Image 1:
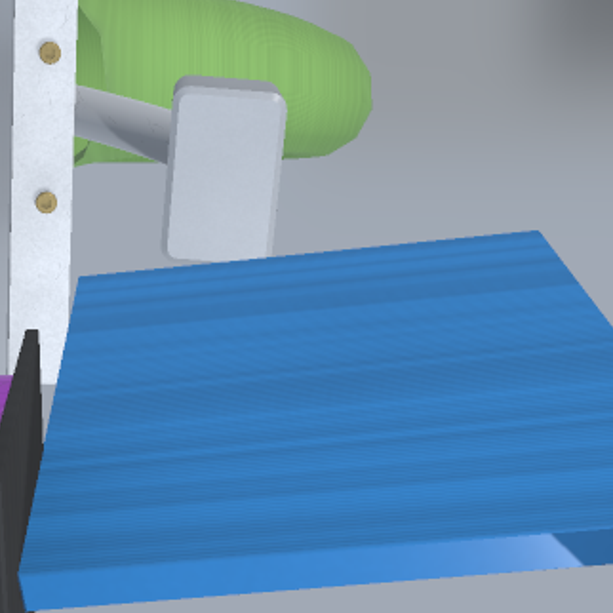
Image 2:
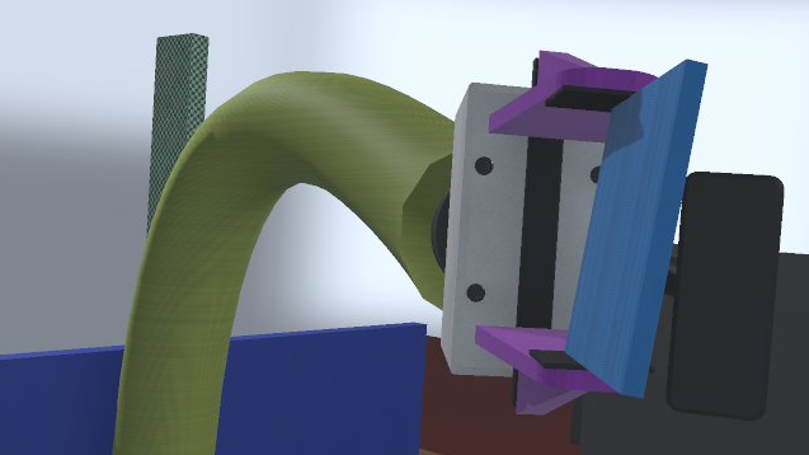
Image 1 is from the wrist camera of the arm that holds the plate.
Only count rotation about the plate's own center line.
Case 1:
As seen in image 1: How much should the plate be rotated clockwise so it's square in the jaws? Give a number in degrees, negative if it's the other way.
7
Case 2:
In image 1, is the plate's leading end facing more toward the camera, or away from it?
away
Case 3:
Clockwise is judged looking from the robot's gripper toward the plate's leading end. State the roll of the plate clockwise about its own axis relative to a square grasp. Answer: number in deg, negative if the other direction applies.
-7
